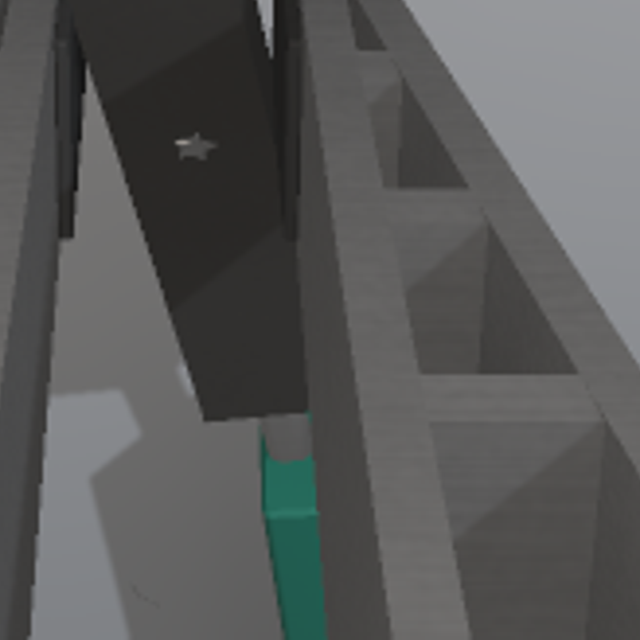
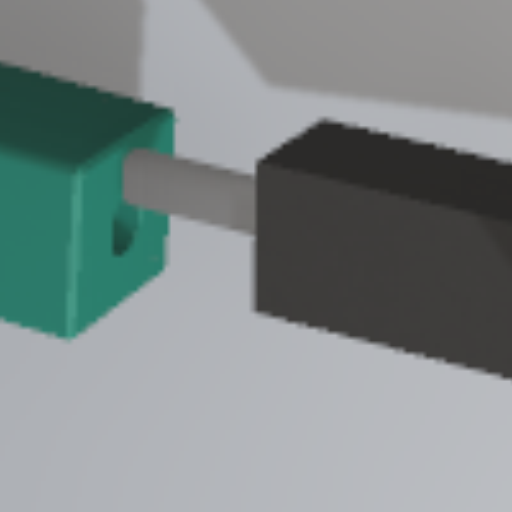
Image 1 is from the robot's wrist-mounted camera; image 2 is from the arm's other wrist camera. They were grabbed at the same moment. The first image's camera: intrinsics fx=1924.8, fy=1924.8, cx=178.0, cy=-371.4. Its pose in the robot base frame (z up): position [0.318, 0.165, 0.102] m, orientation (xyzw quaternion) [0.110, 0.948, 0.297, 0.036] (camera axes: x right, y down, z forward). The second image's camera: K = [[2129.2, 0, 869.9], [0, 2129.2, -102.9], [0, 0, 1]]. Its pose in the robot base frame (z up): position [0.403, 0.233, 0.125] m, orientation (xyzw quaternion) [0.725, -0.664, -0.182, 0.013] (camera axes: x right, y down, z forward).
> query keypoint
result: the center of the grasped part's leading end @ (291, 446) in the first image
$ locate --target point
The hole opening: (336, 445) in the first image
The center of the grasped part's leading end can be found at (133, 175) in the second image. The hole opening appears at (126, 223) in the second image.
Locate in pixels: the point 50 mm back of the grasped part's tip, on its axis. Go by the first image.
(182, 57)

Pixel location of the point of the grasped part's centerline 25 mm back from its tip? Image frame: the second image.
(474, 259)

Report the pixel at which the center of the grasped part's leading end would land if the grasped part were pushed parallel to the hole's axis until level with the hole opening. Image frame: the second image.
(128, 174)

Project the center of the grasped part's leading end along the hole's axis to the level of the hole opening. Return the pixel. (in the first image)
(291, 449)

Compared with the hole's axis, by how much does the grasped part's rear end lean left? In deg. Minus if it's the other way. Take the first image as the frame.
4

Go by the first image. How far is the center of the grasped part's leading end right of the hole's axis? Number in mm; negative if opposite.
-3.7

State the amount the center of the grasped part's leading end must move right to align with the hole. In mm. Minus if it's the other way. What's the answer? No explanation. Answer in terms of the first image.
3.7

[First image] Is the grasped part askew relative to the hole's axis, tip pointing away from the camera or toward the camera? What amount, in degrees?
away, 3°

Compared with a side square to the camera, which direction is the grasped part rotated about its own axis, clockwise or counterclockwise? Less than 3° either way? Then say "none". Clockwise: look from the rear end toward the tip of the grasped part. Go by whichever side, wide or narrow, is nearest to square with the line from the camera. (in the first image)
clockwise
